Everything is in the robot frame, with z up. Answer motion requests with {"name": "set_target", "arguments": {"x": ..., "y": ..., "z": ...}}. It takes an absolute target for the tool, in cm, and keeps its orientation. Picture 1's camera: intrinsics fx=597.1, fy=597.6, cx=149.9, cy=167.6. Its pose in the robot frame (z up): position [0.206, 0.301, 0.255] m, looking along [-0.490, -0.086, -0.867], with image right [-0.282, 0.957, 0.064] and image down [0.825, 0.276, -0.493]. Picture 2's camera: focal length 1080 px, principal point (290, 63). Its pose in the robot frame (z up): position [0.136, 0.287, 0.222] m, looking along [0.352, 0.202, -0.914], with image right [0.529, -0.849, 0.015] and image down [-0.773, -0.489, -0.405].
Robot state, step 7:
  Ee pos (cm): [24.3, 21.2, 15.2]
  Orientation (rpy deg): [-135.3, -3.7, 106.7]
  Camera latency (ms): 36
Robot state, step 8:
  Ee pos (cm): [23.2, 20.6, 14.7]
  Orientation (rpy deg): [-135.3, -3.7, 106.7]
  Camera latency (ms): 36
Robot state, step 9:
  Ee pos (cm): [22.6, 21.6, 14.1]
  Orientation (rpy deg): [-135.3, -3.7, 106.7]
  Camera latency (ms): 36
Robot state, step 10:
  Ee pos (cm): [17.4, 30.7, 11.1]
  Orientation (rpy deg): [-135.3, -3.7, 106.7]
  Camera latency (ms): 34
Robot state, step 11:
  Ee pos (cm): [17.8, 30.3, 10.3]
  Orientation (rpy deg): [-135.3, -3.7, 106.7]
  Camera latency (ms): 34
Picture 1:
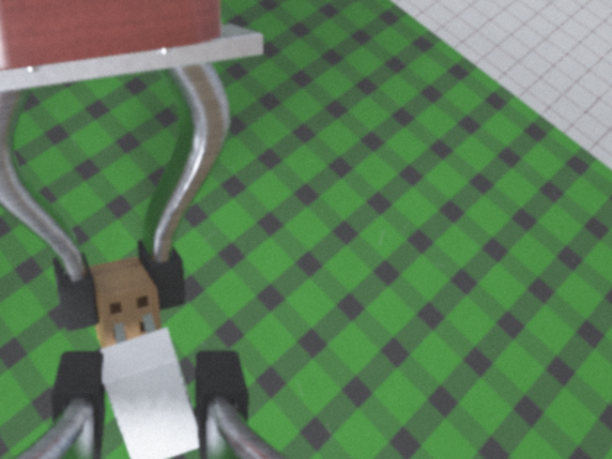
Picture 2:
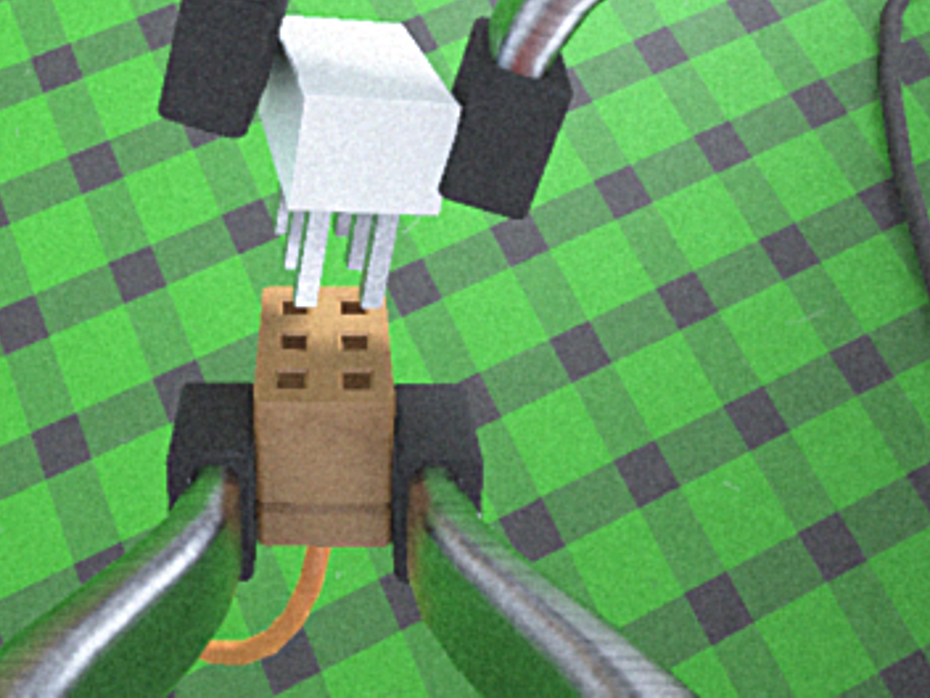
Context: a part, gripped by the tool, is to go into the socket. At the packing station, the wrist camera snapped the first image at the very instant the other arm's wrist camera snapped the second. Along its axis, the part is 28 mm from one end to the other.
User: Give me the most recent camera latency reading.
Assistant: 34 ms

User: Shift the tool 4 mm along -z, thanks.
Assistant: {"name": "set_target", "arguments": {"x": 17.8, "y": 30.3, "z": 9.9}}
